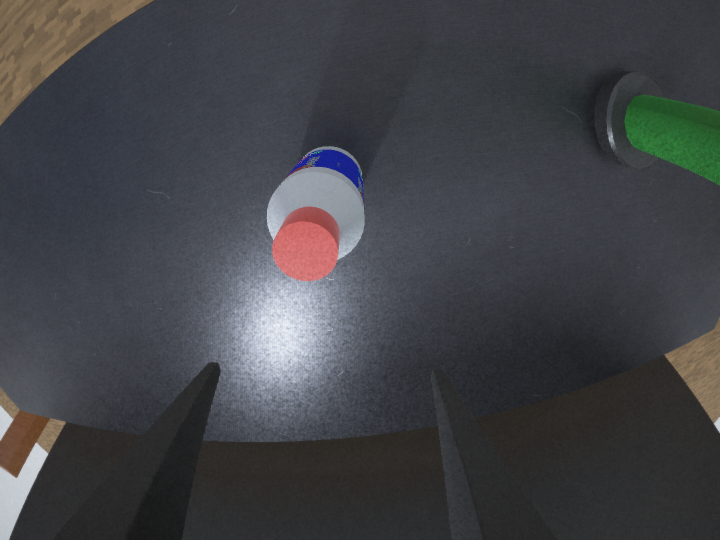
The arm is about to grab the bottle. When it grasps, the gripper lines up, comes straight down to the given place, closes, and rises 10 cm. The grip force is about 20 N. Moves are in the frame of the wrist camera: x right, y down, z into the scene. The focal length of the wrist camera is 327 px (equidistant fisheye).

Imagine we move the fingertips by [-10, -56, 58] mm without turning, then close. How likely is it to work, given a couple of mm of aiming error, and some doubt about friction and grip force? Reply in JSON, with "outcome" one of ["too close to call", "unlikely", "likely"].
{"outcome": "likely"}

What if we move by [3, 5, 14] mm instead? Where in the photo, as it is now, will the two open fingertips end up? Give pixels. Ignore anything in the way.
[242, 369] and [431, 373]

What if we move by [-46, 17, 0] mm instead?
[124, 393] and [292, 418]

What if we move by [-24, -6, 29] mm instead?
[197, 330] and [359, 337]

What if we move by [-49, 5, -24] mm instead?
[74, 382] and [263, 419]
